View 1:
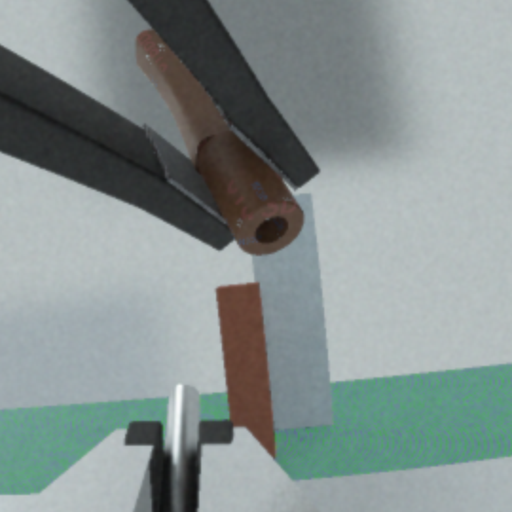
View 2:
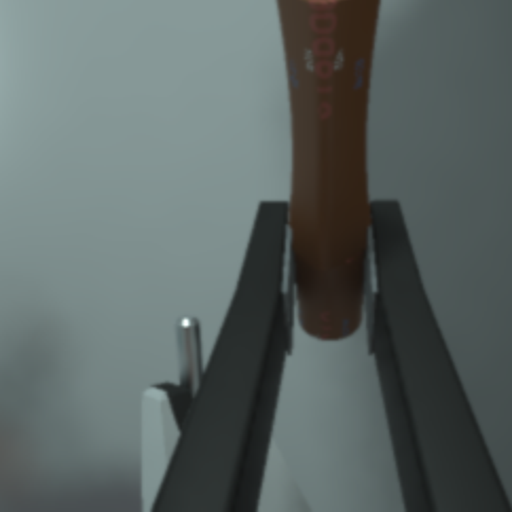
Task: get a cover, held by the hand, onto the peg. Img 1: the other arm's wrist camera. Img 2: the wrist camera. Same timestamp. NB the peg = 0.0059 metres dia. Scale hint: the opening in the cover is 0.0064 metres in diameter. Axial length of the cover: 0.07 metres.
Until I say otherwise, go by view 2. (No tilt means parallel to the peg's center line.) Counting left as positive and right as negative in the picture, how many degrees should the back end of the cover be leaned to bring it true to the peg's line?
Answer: -3°

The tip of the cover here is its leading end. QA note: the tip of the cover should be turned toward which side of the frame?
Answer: Left
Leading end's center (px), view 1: [271, 230]

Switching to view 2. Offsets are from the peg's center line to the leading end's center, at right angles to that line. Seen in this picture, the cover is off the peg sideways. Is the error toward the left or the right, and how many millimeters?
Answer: Toward the right, 30.1 mm

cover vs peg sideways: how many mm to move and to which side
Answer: 30.1 mm, left
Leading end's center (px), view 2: [330, 316]
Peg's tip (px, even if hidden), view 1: [184, 393]
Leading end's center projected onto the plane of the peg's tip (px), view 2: [331, 340]
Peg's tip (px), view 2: [186, 317]
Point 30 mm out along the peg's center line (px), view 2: [178, 188]
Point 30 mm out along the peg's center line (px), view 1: [188, 318]
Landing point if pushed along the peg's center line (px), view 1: [274, 241]
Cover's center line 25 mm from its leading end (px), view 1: [223, 147]

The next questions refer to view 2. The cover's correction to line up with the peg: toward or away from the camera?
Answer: Away

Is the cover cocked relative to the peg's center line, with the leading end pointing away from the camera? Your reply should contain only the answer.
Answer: Yes
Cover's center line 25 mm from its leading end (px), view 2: [329, 227]
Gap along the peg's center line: 5.2 mm
